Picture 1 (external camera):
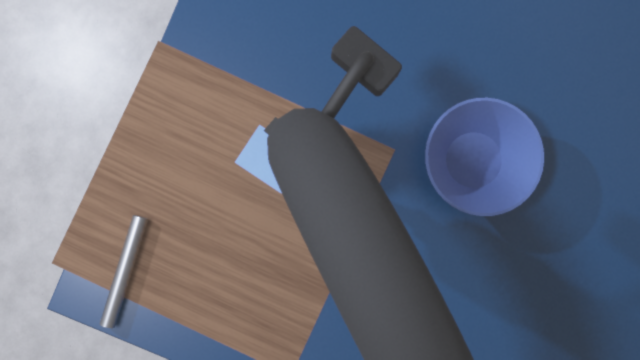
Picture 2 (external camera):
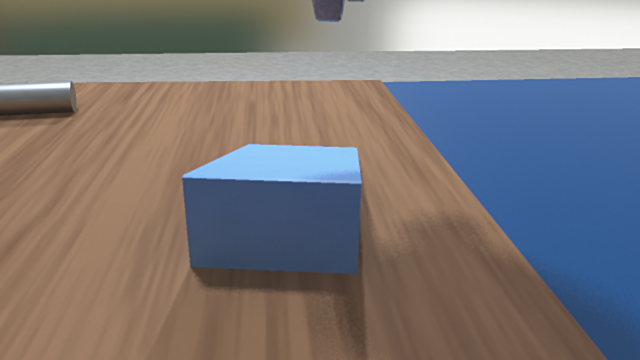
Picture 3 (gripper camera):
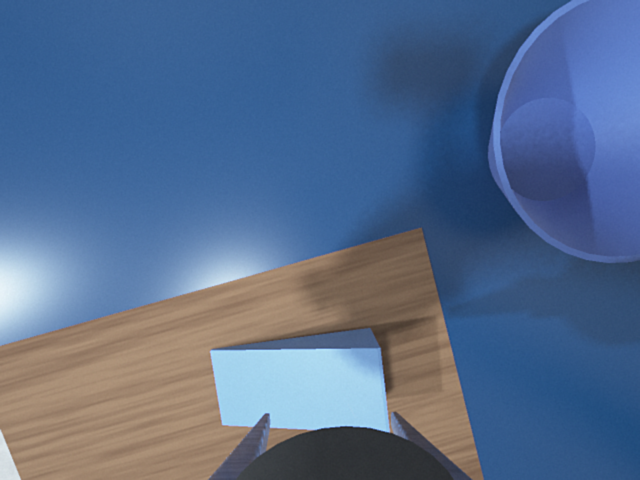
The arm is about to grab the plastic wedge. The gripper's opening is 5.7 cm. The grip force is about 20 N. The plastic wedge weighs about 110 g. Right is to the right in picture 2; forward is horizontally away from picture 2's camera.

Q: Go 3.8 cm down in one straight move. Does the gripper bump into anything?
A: No
